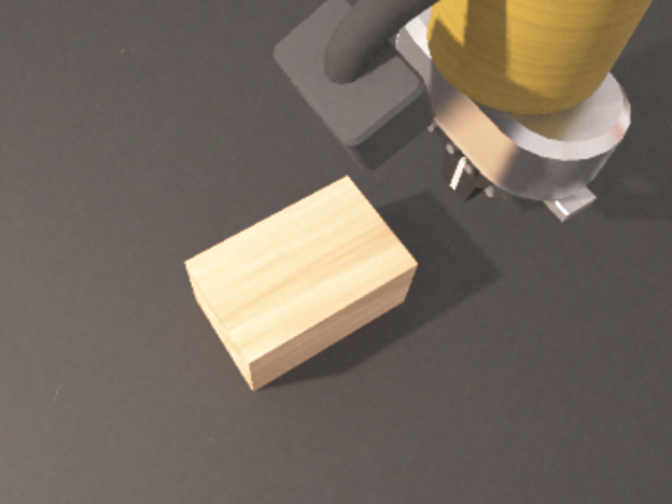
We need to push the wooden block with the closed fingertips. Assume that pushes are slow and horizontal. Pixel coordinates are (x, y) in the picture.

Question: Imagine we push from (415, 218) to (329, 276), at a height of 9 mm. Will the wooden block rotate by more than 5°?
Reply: No
